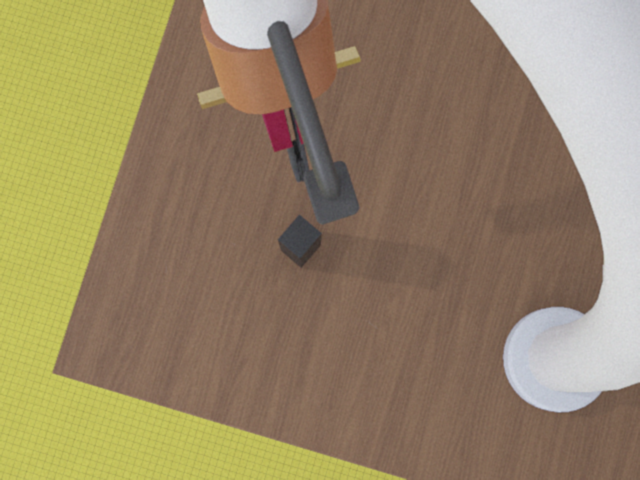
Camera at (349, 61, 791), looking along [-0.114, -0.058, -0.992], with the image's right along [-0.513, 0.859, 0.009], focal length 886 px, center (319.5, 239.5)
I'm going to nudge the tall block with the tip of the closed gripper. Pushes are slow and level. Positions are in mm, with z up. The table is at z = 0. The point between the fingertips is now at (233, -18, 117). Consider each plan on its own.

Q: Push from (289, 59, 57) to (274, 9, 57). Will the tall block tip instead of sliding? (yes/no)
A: yes

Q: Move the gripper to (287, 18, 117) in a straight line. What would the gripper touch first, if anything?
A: Nothing

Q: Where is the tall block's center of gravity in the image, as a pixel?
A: (300, 242)

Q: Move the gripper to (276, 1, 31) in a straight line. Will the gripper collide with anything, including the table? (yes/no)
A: yes

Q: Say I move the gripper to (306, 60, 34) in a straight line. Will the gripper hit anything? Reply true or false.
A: true

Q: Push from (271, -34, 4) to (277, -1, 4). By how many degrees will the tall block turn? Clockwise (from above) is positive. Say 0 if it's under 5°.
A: -26

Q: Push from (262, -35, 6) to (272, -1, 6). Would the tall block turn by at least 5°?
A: No.

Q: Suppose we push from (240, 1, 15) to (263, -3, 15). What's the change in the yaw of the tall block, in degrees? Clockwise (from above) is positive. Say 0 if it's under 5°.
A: -19

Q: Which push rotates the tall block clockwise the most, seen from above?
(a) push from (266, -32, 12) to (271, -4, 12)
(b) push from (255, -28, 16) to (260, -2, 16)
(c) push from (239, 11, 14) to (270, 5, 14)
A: (b)

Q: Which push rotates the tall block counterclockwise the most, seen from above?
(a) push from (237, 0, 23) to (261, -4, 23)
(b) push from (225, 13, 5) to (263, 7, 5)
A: (a)

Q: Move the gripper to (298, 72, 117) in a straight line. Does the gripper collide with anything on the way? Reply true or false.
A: false
